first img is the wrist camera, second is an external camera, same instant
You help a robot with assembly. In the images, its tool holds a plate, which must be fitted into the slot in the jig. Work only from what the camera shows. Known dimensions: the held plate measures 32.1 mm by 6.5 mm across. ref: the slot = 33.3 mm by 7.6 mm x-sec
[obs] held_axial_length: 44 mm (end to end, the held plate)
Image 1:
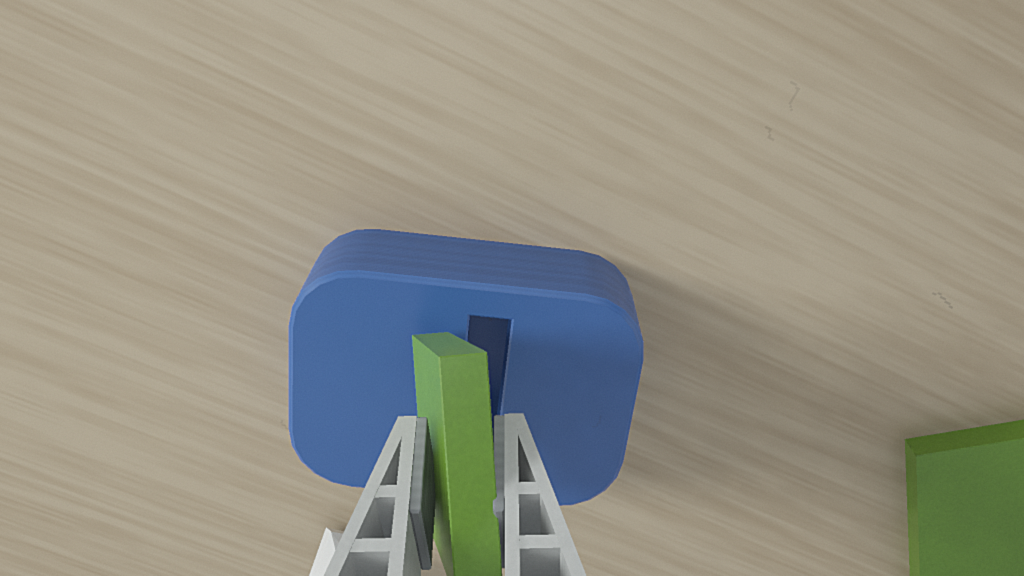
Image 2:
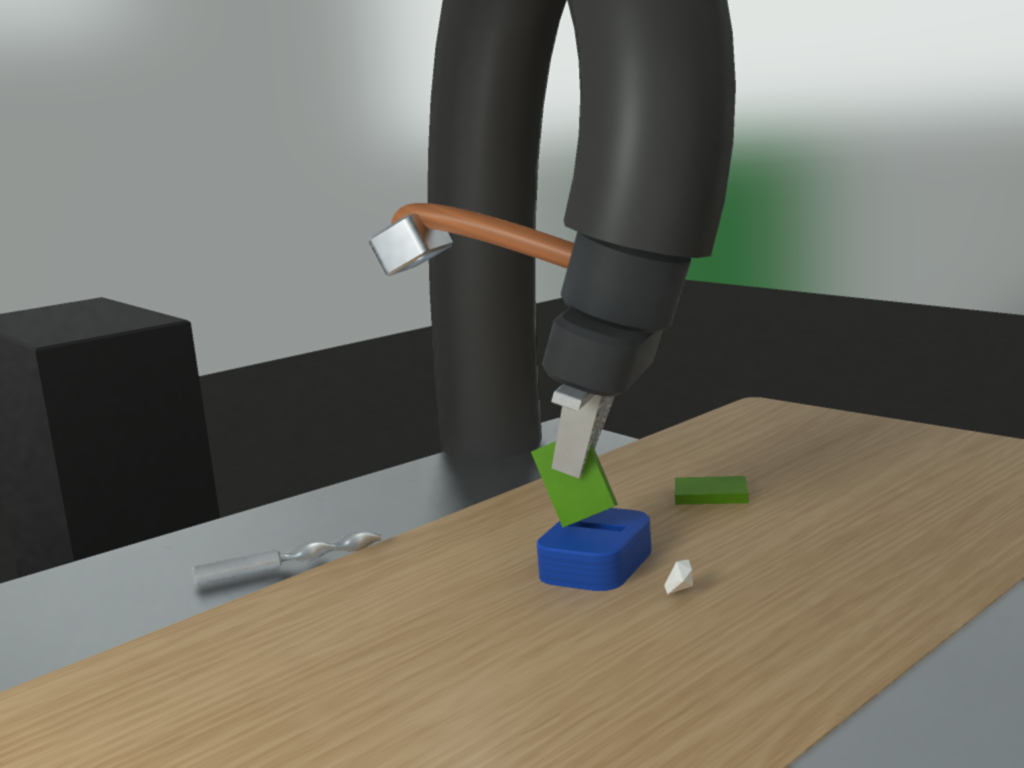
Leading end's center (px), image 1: [436, 422]
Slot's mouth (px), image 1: [482, 396]
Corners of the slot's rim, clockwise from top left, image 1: [469, 316], [511, 320], [493, 469], [454, 466]
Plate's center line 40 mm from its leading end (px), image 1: [466, 469]
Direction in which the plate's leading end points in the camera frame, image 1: [-0.19, -0.01, 0.98]
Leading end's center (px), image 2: [590, 516]
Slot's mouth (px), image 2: [595, 525]
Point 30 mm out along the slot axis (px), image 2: [591, 473]
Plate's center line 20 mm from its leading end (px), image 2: [575, 481]
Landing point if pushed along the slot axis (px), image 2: [591, 531]
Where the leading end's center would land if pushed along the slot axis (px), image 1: [440, 396]
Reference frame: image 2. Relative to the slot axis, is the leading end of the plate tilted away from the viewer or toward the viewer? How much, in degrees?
Toward, 20°
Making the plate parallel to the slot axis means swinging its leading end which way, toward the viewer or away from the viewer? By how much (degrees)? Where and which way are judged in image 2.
Away, 20°
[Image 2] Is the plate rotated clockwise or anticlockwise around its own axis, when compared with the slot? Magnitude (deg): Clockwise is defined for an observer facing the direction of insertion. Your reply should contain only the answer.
Anticlockwise, 8°
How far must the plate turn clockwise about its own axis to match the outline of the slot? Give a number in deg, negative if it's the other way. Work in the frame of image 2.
8
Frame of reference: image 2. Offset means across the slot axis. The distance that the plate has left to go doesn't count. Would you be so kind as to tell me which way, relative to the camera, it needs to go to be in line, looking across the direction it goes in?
Away from the camera
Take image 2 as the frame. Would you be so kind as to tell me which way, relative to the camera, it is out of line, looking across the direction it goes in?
Toward the camera
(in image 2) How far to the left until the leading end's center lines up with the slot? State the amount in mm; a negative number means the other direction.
-2.3
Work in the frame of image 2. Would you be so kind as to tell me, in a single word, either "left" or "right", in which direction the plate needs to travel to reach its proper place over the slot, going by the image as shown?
right
